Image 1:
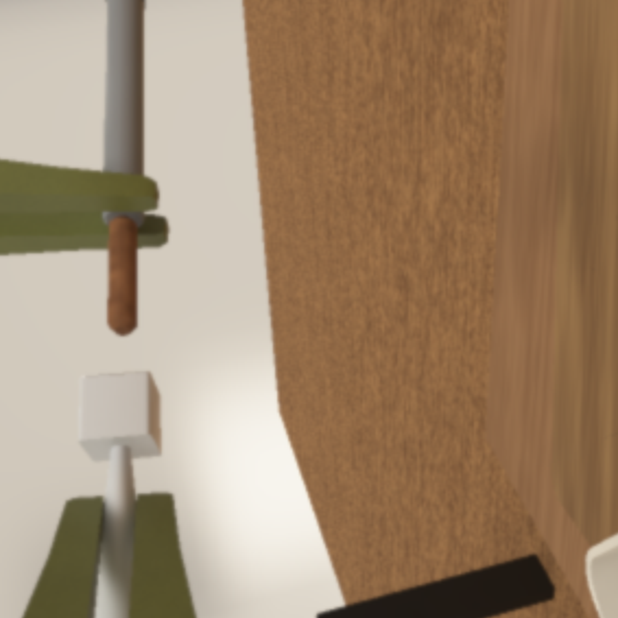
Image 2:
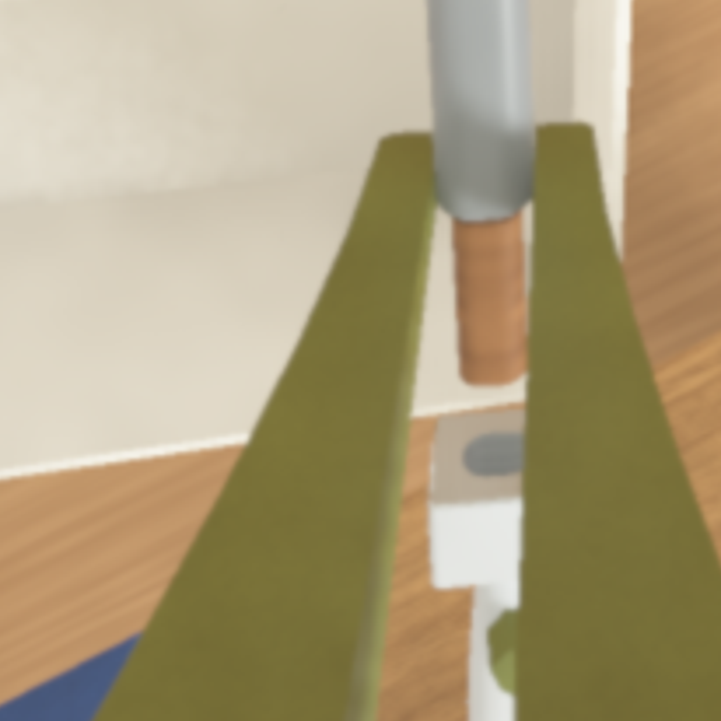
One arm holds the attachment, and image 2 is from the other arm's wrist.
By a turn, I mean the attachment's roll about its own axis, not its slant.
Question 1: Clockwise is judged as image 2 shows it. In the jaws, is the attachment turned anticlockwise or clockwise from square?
clockwise
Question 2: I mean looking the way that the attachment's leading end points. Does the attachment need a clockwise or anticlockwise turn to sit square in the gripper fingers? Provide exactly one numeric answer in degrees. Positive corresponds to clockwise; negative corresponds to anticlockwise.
7
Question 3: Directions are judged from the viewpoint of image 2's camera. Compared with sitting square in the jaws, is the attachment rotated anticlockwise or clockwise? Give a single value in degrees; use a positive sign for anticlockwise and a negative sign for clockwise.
-7
